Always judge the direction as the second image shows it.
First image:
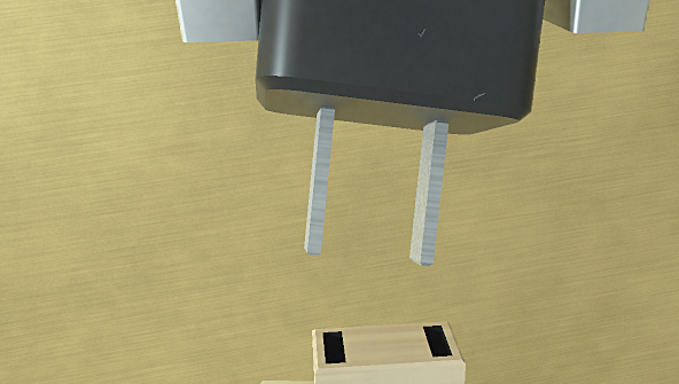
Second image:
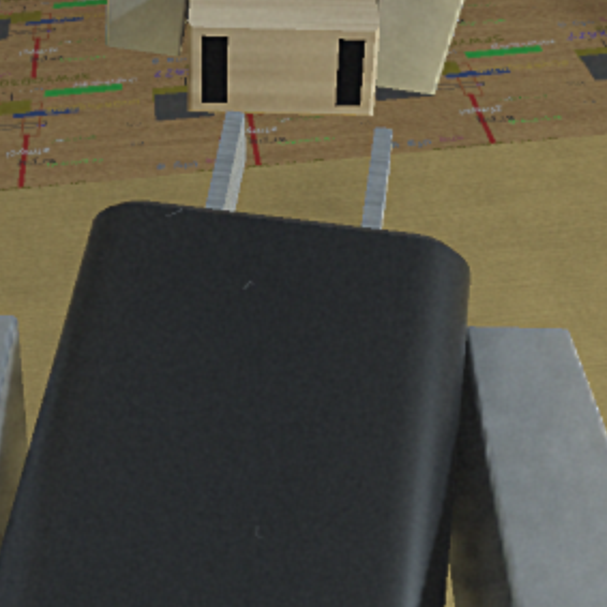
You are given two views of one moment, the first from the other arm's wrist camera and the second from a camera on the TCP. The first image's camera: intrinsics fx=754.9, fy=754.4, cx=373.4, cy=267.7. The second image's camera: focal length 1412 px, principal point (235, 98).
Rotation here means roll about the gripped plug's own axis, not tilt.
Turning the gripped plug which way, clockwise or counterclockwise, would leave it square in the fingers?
Clockwise

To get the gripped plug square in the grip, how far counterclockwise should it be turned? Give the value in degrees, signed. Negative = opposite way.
-3
